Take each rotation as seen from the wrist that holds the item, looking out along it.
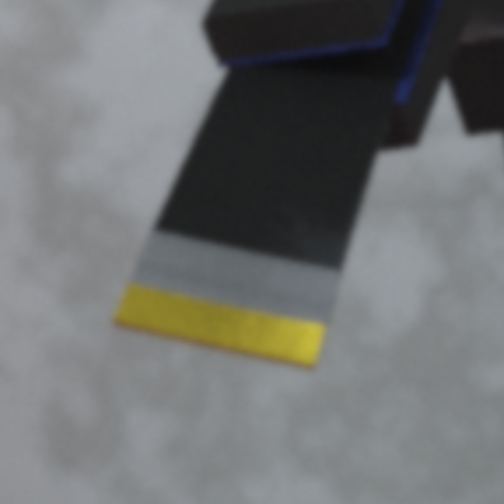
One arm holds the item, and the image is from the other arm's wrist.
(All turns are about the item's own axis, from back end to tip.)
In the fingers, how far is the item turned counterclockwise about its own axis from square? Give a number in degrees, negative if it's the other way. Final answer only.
22
